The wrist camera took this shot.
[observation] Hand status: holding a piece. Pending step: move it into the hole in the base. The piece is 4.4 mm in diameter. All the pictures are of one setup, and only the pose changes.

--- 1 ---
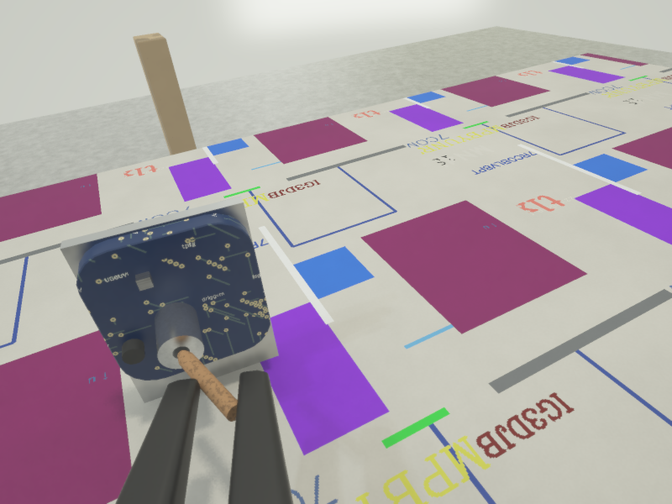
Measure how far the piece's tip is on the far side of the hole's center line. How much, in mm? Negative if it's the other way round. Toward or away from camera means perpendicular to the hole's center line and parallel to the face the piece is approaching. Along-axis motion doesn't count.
-1.6
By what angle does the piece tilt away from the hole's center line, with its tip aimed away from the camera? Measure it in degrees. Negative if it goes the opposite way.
8
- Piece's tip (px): [182, 354]

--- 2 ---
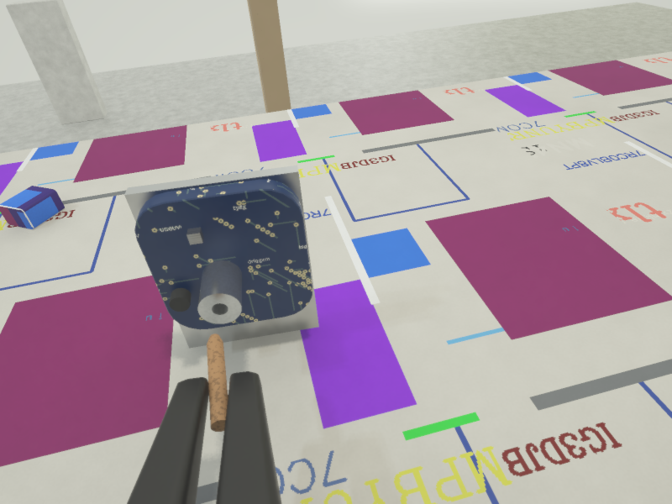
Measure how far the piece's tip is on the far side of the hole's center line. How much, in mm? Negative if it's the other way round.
2.4
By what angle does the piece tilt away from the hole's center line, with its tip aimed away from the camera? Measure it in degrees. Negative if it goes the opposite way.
3
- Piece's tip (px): [214, 337]
